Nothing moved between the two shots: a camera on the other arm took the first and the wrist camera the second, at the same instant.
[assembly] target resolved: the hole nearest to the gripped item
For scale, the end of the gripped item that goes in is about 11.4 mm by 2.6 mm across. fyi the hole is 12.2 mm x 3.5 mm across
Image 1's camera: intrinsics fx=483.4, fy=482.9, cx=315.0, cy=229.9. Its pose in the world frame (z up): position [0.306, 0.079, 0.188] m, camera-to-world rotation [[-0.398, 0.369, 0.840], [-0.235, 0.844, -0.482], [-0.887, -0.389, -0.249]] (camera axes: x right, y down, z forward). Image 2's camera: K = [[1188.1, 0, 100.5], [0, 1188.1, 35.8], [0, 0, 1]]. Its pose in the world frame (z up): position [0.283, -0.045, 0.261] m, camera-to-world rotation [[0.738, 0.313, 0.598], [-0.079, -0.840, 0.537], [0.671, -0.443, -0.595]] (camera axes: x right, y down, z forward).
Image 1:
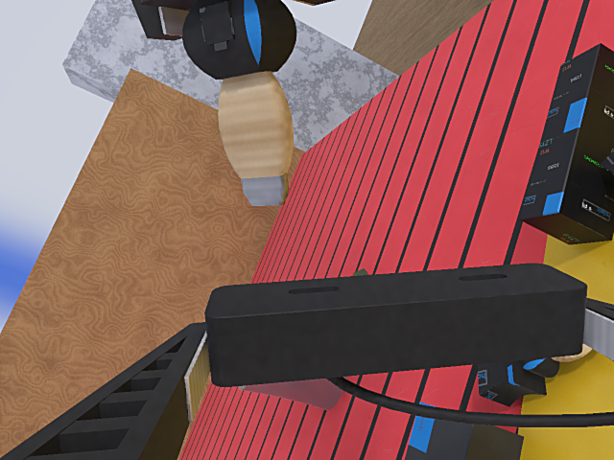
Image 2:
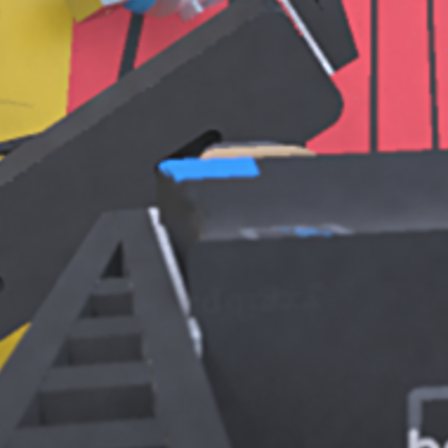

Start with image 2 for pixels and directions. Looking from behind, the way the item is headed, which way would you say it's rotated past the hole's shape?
Clockwise.
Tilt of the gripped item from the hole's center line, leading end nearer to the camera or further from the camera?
further
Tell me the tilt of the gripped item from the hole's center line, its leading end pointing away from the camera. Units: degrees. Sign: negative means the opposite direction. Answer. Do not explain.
+3
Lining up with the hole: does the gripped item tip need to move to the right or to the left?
left
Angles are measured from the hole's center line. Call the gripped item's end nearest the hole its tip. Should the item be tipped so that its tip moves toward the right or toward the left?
Its tip should move toward the right.
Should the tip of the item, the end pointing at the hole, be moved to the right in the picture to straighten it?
Yes
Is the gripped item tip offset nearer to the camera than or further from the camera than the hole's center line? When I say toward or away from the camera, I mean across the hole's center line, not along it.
nearer
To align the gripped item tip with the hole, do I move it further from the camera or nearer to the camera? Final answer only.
further
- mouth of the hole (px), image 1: (314, 290)
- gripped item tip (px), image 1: (268, 204)
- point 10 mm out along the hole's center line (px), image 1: (312, 249)
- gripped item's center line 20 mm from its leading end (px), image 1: (252, 111)
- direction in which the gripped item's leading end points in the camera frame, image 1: [0.14, 0.96, 0.24]
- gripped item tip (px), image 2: (241, 149)
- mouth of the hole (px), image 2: (188, 156)
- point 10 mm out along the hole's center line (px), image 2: (192, 178)
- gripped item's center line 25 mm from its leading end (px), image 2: (279, 203)
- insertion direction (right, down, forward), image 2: [0.01, -0.22, 0.97]
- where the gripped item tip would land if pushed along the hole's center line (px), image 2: (226, 104)
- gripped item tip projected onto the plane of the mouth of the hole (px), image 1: (274, 298)
